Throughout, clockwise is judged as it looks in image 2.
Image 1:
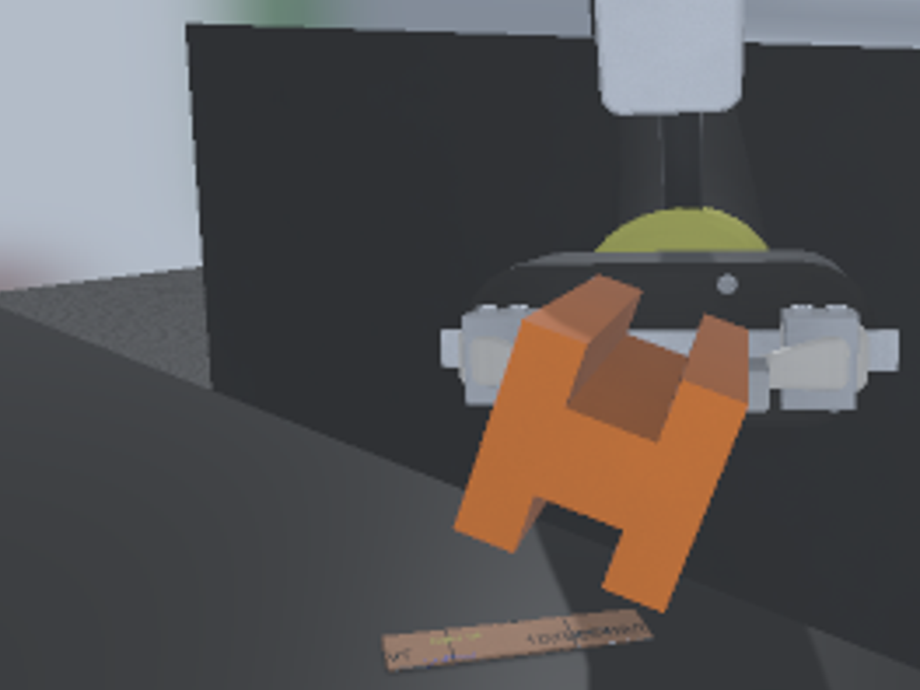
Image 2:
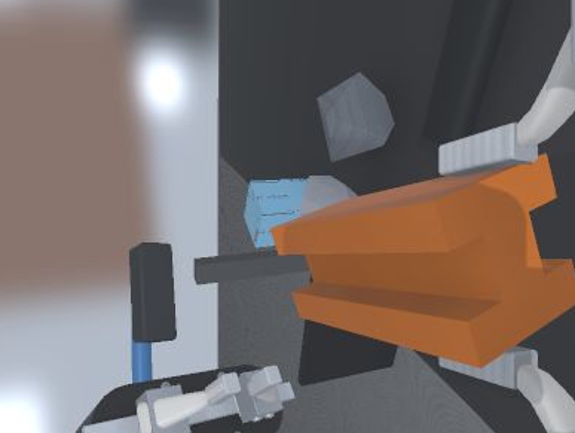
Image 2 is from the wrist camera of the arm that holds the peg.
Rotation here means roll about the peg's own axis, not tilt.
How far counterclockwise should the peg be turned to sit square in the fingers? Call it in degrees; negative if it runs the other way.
-20
